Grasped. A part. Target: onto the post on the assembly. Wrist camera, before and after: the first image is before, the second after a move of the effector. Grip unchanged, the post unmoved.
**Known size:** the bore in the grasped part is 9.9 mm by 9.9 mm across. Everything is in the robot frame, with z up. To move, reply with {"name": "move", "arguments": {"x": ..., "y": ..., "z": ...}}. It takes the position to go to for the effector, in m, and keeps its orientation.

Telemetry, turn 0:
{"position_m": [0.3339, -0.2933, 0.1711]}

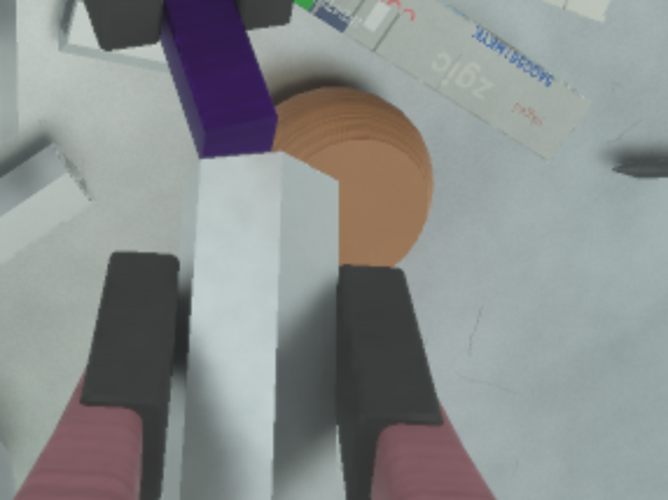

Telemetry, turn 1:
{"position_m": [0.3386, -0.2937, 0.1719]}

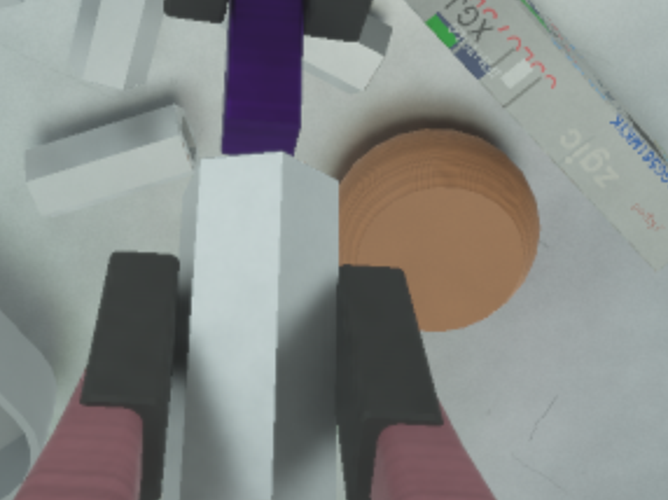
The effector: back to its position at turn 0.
{"name": "move", "arguments": {"x": 0.3339, "y": -0.2933, "z": 0.1711}}
